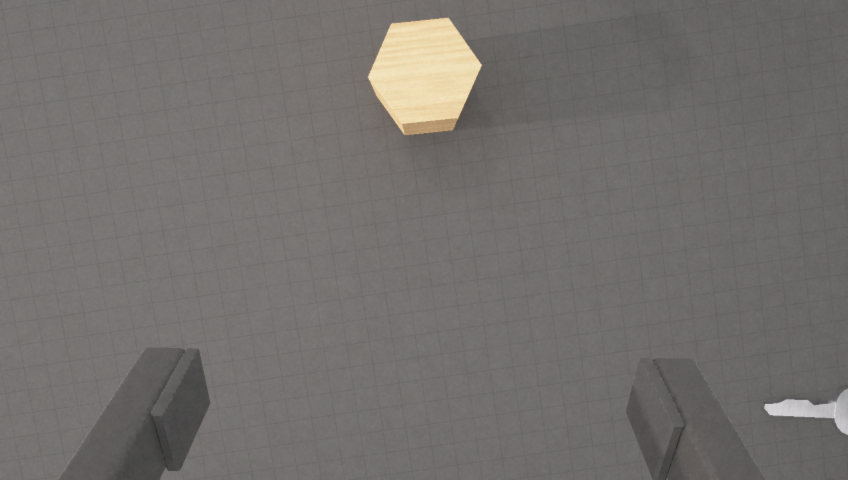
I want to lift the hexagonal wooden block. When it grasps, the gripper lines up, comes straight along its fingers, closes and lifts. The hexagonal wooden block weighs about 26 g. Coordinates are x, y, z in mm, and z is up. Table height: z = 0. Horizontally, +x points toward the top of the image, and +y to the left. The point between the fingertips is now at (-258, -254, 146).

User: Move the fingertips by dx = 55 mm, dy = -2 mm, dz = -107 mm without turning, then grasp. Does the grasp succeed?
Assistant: No
